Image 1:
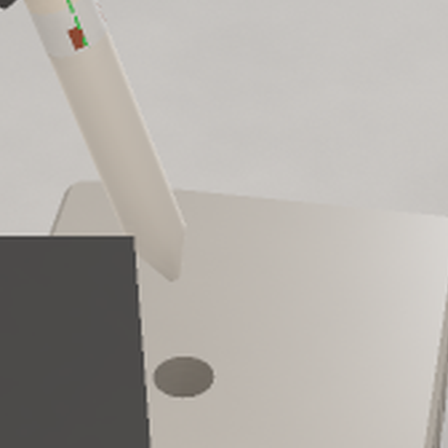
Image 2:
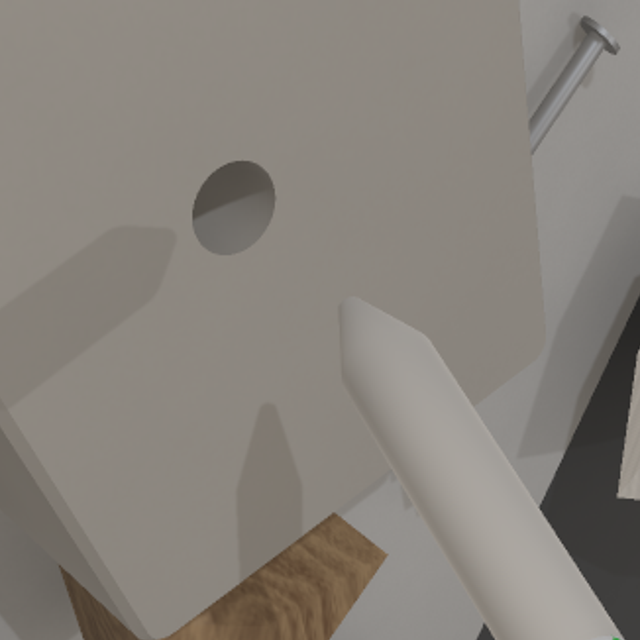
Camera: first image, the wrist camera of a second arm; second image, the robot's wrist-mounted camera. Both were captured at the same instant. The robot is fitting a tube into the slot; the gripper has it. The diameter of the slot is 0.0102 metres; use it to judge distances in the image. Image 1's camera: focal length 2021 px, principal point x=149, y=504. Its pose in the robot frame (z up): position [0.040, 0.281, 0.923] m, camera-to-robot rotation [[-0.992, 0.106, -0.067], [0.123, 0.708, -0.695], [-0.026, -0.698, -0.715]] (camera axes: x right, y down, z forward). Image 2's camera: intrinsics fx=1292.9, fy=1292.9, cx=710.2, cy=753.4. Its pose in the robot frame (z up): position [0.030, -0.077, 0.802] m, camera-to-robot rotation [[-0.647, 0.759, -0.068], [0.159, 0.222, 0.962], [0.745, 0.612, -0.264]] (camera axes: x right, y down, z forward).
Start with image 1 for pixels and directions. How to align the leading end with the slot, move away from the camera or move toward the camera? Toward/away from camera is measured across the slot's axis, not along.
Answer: toward
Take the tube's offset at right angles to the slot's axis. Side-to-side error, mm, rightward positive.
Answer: -1.3 mm
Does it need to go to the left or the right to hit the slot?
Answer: right
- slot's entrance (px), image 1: x=183, y=376
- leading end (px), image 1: x=173, y=276
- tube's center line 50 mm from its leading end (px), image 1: x=66, y=15
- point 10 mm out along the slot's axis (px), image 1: x=182, y=331
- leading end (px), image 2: x=350, y=306
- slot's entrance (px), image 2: x=234, y=209
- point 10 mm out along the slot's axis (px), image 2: x=298, y=258
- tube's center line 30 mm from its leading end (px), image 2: x=492, y=532
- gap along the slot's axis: 20.0 mm
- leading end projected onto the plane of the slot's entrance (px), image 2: x=218, y=204
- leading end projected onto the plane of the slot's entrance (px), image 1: x=175, y=369
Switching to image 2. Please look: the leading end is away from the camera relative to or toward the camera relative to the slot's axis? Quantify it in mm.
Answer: toward, 2.1 mm
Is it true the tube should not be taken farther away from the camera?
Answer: No
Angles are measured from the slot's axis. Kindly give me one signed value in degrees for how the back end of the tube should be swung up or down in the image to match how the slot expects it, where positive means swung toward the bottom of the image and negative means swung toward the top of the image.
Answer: -16.0°
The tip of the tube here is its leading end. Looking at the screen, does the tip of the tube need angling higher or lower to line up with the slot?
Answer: Lower
